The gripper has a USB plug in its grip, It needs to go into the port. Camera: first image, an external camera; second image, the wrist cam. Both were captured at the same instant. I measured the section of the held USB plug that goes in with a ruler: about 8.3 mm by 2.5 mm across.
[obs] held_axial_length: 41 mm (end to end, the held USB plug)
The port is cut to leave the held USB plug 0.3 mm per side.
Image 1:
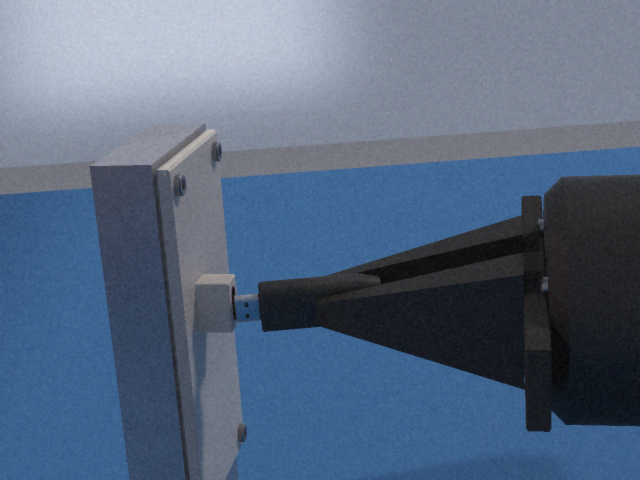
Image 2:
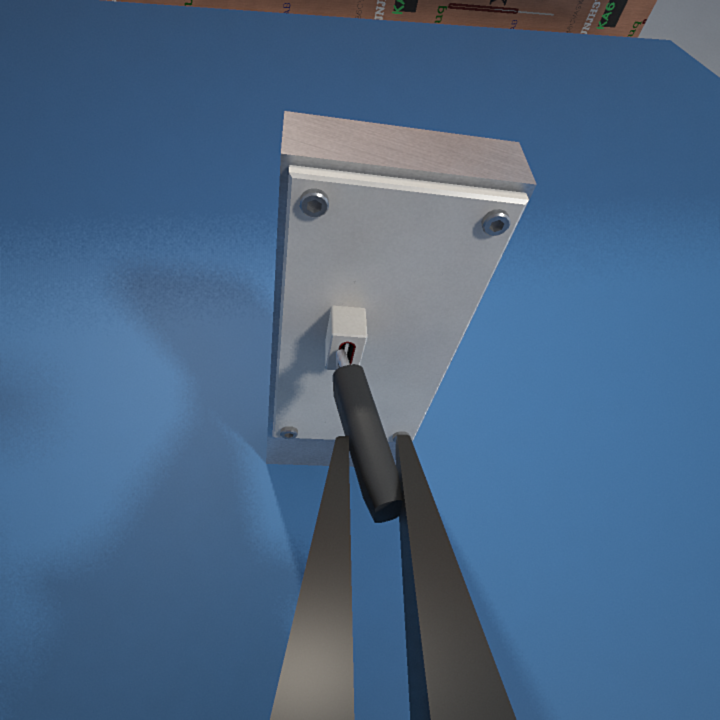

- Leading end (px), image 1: (235, 309)
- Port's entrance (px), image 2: (345, 354)

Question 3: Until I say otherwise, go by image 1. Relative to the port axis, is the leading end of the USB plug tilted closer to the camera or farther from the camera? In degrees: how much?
12 degrees closer
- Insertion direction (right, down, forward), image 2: [-0.04, -0.79, 0.61]

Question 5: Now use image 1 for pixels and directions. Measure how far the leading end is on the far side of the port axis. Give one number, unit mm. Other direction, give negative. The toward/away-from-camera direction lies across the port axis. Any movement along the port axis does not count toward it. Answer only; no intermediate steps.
-0.5

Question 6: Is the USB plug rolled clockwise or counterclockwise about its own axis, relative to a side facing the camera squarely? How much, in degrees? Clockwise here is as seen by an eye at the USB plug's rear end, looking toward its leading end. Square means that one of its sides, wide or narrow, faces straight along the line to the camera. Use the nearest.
29 degrees counterclockwise
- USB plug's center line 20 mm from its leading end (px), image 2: (361, 426)
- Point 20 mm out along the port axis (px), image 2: (348, 423)
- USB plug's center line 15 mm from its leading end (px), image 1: (288, 304)

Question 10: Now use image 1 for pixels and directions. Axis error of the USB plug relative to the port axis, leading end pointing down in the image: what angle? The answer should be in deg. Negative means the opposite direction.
5

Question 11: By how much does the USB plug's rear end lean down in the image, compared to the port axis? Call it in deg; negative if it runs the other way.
-5

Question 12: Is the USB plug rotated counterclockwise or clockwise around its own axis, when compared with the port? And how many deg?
9 degrees counterclockwise
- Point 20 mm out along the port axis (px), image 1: (304, 303)
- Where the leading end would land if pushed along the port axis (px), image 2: (340, 357)
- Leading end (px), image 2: (340, 358)
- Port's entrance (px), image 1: (234, 303)
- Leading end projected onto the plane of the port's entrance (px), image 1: (233, 309)
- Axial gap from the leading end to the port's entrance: 0.4 mm

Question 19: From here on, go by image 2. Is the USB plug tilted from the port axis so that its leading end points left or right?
Left

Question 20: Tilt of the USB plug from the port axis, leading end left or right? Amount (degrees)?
13 degrees left
